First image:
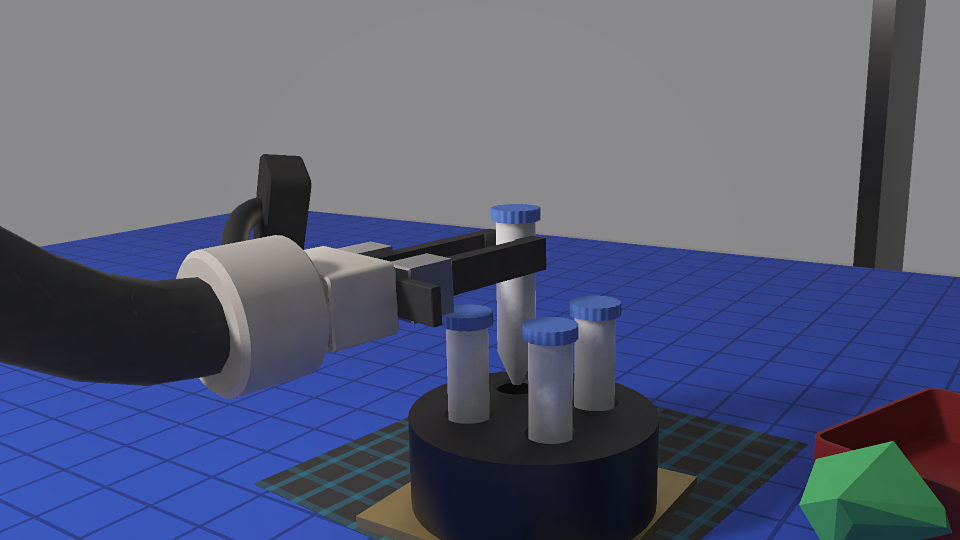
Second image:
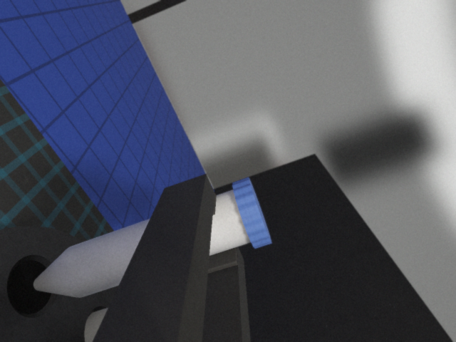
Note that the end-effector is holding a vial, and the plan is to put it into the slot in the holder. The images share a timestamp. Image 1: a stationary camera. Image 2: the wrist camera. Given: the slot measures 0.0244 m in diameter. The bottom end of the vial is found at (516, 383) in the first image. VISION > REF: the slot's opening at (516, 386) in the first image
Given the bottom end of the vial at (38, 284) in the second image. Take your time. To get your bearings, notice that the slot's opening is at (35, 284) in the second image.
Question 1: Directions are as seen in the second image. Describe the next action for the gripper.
It's lined up and straight, so push it straight in.
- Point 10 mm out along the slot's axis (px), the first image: (516, 370)
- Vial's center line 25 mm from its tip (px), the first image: (516, 344)
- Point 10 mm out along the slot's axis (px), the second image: (53, 278)
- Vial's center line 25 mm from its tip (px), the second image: (85, 268)
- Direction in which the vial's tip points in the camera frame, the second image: [-0.94, 0.33, 0.10]
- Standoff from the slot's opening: 2 mm
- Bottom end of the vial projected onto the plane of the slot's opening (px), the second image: (35, 285)
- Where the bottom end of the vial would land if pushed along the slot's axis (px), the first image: (516, 386)
